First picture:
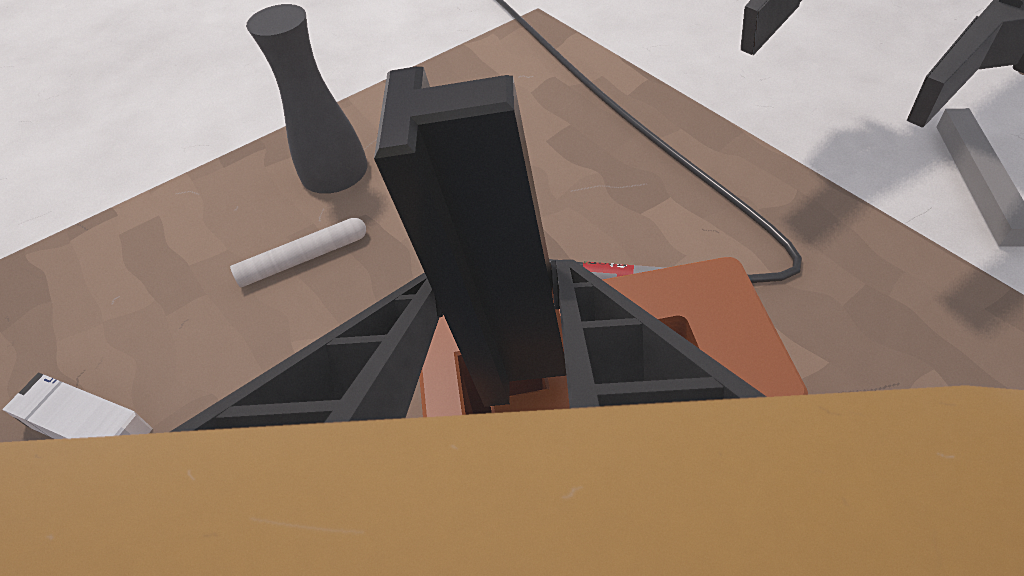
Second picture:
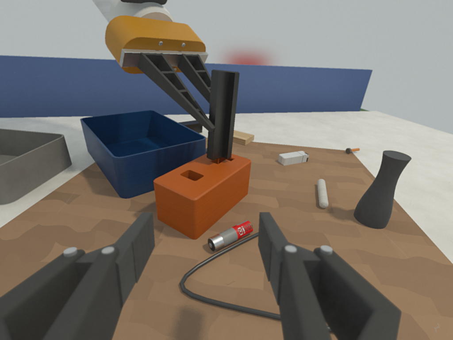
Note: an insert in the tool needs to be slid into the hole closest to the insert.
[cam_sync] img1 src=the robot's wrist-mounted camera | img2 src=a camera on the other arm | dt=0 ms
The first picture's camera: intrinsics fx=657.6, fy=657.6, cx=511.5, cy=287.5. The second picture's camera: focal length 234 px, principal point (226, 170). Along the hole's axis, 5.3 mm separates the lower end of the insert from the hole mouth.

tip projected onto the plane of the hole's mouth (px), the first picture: (527, 375)
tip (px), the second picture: (216, 157)
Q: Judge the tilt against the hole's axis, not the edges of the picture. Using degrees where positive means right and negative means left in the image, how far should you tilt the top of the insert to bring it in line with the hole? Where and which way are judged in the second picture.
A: -2°
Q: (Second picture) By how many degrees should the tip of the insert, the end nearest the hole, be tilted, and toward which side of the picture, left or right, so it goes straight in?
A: 2° to the right
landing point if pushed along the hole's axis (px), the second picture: (216, 161)
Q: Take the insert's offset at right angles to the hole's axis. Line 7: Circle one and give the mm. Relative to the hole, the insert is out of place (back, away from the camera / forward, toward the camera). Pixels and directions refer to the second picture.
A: Forward, toward the camera, 7 mm
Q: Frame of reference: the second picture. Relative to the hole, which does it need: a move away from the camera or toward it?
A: away
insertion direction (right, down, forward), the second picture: [-0.05, 0.88, 0.47]
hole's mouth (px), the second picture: (220, 159)
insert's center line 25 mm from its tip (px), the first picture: (512, 322)
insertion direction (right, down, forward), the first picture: [0.08, 0.63, 0.78]
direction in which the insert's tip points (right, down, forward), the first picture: [0.17, 0.59, 0.79]
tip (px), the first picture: (526, 366)
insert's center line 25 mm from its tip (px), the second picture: (218, 138)
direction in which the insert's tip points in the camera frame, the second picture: [-0.09, 0.92, 0.39]
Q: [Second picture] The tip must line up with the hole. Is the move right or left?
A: right
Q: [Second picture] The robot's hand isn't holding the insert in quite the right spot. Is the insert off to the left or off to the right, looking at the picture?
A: It's off to the left.
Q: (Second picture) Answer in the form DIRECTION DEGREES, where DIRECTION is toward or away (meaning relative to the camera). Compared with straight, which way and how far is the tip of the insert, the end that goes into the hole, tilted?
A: toward 5
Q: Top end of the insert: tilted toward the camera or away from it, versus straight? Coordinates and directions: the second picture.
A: Away
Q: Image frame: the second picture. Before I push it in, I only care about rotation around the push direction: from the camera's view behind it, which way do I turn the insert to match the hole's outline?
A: Counterclockwise
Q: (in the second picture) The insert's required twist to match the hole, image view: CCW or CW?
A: CCW
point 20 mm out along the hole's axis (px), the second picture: (220, 144)
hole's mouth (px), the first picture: (502, 380)
